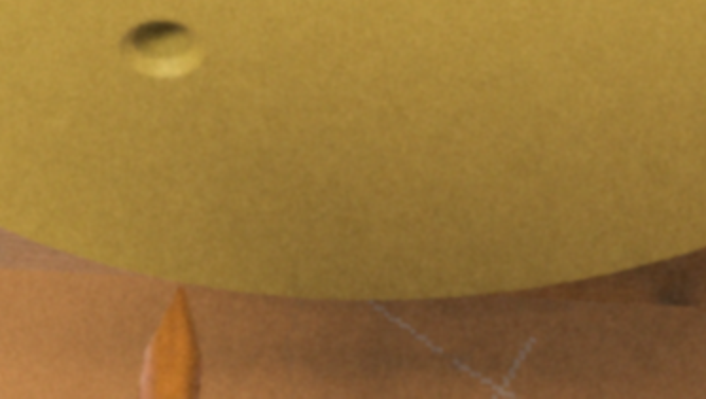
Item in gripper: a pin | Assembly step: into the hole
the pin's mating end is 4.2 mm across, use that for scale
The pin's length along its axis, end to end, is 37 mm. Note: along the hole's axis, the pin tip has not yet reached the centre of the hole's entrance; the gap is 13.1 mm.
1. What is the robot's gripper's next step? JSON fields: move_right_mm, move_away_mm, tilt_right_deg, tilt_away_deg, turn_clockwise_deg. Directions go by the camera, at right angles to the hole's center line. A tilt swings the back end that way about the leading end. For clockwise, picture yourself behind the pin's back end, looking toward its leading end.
{"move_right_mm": -2.1, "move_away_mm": -12.4, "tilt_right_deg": 4, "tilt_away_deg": 7, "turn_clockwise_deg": 0}
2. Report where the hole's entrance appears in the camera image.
(161, 49)
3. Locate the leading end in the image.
(181, 289)
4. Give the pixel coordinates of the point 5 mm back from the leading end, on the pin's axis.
(175, 343)
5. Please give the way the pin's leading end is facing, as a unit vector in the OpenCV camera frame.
[0.16, -0.63, 0.76]
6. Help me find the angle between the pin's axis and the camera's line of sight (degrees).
51.7°
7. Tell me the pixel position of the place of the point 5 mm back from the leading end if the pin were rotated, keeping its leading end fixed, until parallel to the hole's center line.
(179, 348)
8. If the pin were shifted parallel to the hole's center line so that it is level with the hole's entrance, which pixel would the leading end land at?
(185, 149)
